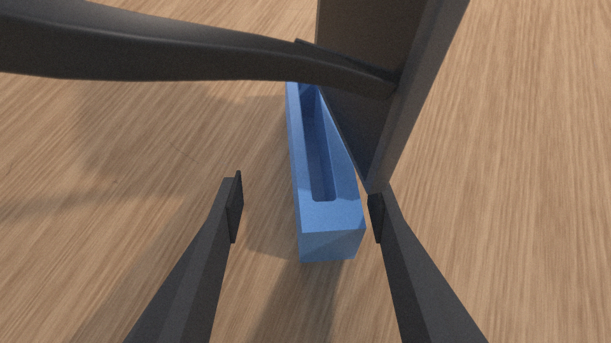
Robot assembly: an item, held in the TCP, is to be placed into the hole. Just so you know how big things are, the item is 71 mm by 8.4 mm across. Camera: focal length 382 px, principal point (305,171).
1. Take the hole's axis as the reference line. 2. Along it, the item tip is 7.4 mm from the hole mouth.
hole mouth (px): (315,132)
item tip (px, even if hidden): (344,127)
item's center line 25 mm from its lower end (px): (353,86)
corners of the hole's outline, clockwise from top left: (297,78), (316,78), (337,199), (312,201)
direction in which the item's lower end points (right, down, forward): [-0.04, 0.54, 0.84]
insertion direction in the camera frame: [-0.04, 0.56, 0.83]
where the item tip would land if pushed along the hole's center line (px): (342,137)
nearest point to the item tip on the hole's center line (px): (316,121)
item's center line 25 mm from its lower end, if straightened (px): (352,85)

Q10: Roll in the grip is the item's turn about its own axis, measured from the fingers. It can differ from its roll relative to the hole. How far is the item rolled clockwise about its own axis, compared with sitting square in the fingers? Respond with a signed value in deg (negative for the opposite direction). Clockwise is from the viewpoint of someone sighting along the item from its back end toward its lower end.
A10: -12

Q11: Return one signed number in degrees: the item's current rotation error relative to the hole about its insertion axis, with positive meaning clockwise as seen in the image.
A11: -12

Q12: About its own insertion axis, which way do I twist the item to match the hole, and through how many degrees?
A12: Clockwise, through 12 degrees.

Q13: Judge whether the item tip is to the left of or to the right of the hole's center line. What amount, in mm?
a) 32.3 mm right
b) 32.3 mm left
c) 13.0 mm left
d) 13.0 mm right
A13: d
